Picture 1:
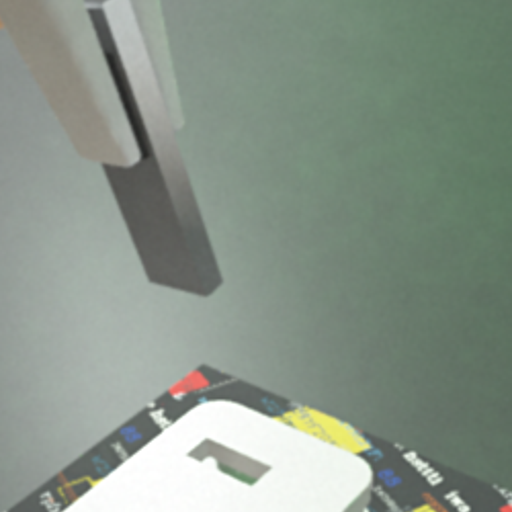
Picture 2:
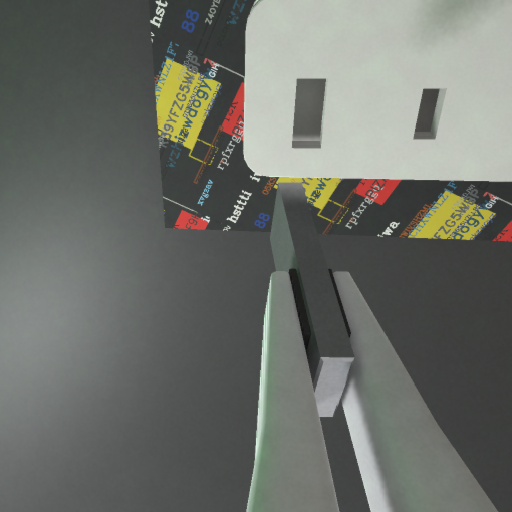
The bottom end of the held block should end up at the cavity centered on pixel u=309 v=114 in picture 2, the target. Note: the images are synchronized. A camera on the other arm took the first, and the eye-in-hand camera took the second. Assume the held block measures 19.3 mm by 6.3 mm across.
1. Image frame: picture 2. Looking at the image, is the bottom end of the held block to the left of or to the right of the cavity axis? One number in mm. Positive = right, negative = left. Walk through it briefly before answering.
Tip at (284, 210), cavity at (309, 114)
Gap along the axis ≈ 42.5 mm
Pushed straight in, it lands at (285, 154)
Its miss has a component of 26.2 px left
Scale that way ≈ 3.07 px/mm
Offset = 26.2 / 3.07 = 8.5 mm
Final answer: -8.5
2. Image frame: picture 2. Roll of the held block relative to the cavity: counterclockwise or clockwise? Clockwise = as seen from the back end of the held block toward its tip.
Clockwise
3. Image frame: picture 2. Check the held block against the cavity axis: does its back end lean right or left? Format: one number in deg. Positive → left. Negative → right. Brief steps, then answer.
Tip at (284, 210)
50 mm back along its center line: (319, 352)
If it were straight, that would be at (284, 324)
The difference has a component of 33.2 px right
At about 5.05 px/mm, that's 33.2 / 5.05 = 6.6 mm
Its back end leans asin(6.6 / 50) = 8° that way, so its tip points left
Final answer: -8
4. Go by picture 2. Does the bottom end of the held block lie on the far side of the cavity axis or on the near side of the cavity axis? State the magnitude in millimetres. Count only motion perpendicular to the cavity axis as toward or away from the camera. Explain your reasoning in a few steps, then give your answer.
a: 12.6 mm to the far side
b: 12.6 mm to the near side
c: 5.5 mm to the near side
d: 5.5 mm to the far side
Picture 2: tip at (284, 210), cavity at (309, 114)
Picture 1: tip at (186, 284), cavity at (228, 461)
Let g be the gap along the axis, d the offset away from picture 2's camera, and s the offset to the right in picture 2
s ≈ -8.5 mm
In picture 2 it looks 24.2 mm out along the axis: 0.3 g + 0.95 d + 0.07 s = 24.2
In picture 1 it looks 41.9 mm out along the axis: 0.77 g + 0.36 d - 0.52 s = 41.9
Solving: g = 42.8 mm, d = 12.6 mm
Final answer: a
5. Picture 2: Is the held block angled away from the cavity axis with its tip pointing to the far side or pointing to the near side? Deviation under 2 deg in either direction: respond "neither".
Near side
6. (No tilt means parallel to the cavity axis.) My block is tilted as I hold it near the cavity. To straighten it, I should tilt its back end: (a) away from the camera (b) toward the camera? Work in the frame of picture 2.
b
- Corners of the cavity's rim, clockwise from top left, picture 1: (183, 455), (206, 436), (273, 467), (251, 487)
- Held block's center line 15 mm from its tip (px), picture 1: (164, 224)
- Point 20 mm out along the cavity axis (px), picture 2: (311, 135)
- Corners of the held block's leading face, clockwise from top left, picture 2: (279, 182), (299, 182), (289, 235), (271, 235)
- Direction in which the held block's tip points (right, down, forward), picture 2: [0.02, -0.68, 0.74]
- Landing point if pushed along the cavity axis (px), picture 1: (204, 429)
